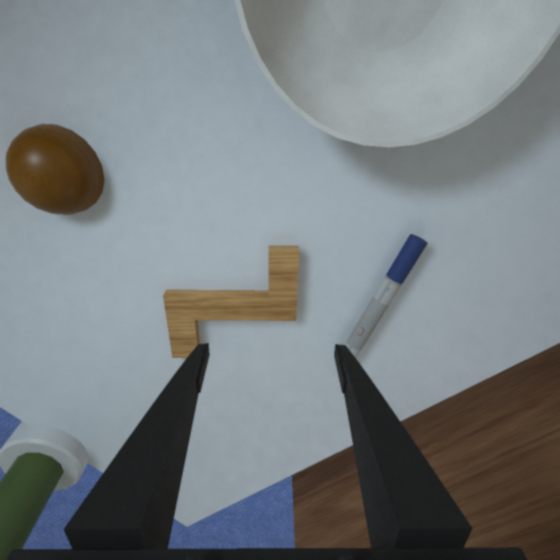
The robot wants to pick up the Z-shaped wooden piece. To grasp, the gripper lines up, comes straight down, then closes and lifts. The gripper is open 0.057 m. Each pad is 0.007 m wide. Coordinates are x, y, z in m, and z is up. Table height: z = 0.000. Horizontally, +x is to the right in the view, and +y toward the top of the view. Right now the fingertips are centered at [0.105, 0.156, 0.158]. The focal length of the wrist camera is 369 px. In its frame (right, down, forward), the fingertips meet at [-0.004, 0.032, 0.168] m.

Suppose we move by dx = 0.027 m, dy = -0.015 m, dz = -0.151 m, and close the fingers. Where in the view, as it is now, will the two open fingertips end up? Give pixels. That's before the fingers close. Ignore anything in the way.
[271, 249] and [339, 250]

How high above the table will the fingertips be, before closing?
0.008 m

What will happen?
A finger hits the Z-shaped wooden piece on the way in.

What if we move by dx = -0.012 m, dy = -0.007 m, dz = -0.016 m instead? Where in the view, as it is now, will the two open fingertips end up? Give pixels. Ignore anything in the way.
[192, 339] and [305, 340]

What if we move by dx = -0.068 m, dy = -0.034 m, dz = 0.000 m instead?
[78, 405] and [194, 405]

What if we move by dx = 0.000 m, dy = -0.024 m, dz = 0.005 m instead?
[212, 394] and [332, 394]

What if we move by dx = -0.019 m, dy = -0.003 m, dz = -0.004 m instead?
[172, 349] and [293, 349]
